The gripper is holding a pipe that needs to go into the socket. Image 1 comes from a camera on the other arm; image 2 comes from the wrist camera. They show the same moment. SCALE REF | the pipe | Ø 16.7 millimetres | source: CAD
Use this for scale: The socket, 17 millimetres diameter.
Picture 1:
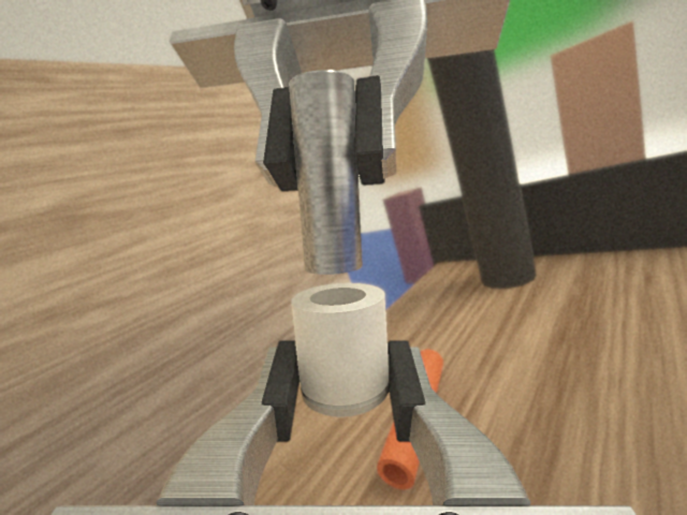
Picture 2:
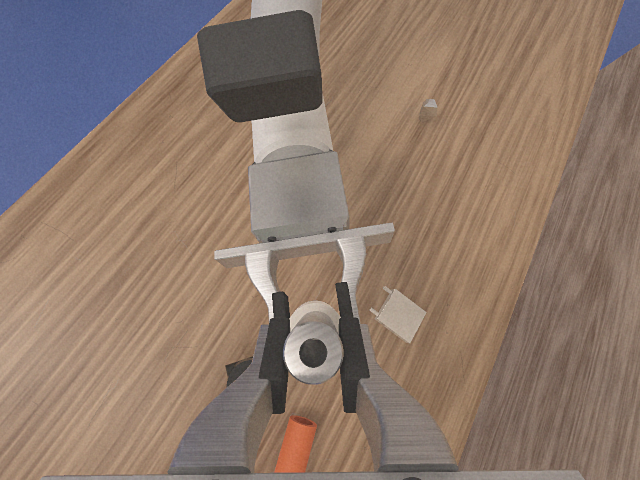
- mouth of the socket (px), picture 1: (337, 295)
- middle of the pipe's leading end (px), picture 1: (333, 266)
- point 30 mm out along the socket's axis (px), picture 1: (329, 194)
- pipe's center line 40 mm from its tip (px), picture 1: (324, 118)
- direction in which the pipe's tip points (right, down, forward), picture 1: [0.06, 0.98, 0.21]
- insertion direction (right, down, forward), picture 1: [0.07, 0.98, 0.19]
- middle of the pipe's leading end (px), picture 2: (315, 330)
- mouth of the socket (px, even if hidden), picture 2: (315, 333)
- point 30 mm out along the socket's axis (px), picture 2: (315, 346)
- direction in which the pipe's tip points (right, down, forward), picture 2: [0.00, 0.17, 0.99]
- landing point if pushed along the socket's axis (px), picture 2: (315, 327)
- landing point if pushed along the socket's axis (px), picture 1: (336, 298)
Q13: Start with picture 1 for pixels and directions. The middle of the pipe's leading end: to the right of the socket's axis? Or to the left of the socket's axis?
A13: left
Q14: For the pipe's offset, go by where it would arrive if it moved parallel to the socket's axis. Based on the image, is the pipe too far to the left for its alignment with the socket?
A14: Yes
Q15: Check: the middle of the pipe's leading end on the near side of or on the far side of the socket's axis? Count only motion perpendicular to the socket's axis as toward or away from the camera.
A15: near side
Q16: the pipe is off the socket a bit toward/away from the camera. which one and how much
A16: toward, 2.6 mm
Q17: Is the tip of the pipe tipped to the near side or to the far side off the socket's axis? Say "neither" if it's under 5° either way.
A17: neither
